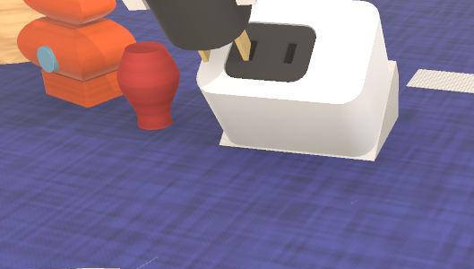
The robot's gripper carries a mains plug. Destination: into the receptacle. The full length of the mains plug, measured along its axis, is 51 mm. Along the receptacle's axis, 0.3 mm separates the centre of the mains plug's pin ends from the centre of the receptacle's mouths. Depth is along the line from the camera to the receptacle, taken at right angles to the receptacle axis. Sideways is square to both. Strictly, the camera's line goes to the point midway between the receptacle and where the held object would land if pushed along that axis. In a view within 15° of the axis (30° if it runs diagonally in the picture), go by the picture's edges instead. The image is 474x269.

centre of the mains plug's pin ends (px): (227, 53)
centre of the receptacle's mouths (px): (270, 51)
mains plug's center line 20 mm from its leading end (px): (207, 10)
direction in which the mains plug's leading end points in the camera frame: [0.16, 0.43, 0.89]
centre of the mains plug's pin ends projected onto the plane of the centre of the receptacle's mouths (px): (228, 54)
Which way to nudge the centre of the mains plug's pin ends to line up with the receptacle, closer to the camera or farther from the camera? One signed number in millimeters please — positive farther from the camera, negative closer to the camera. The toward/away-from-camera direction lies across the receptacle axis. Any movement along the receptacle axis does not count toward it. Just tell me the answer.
-5
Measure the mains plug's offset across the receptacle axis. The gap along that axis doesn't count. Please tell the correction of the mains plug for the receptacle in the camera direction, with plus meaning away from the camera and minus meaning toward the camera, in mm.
-5 mm
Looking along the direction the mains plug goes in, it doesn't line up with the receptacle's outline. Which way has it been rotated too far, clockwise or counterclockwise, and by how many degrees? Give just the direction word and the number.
counterclockwise 7.6
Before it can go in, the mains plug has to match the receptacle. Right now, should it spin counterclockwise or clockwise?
clockwise
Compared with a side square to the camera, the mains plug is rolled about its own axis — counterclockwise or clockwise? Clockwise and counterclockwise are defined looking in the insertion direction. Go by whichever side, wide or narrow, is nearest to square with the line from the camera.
clockwise
